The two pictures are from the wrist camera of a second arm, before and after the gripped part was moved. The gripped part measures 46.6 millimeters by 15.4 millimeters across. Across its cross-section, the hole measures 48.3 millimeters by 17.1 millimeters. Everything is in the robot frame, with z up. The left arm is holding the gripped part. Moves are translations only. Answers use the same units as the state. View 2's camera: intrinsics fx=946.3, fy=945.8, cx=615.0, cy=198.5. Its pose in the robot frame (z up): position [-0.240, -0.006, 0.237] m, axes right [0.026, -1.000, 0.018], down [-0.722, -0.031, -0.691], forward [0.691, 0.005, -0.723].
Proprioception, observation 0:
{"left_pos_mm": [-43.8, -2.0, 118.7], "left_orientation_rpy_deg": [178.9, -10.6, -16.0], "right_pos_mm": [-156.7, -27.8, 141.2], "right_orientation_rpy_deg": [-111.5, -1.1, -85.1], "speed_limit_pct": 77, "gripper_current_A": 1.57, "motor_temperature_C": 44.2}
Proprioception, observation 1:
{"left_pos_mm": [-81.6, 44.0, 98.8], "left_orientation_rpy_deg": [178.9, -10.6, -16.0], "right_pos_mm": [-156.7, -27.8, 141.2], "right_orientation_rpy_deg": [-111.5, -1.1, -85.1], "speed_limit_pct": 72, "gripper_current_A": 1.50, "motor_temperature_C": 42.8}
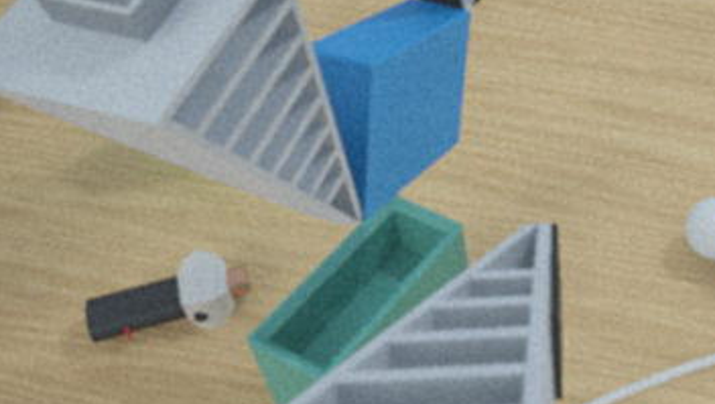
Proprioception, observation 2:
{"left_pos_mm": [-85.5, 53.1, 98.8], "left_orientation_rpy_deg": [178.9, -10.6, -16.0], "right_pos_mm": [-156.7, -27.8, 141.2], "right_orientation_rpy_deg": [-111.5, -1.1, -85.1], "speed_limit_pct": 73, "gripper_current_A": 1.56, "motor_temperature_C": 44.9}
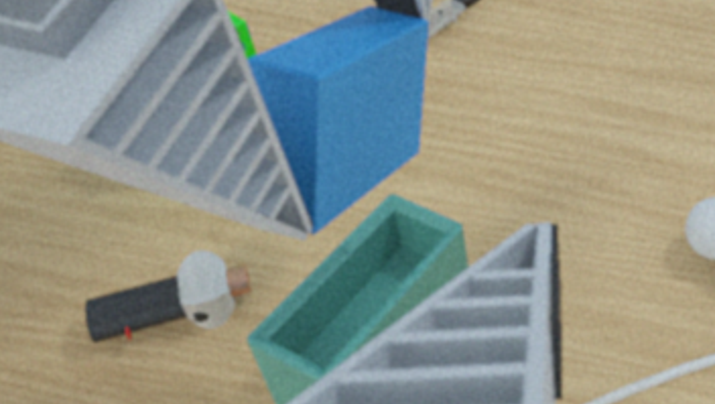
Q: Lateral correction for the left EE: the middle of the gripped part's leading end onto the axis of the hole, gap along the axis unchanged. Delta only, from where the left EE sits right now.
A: [-2.4, 0.7, 0.0]
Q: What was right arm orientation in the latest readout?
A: [-111.5, -1.1, -85.1]
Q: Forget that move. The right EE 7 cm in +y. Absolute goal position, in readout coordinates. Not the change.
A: [-156.7, 42.2, 141.2]
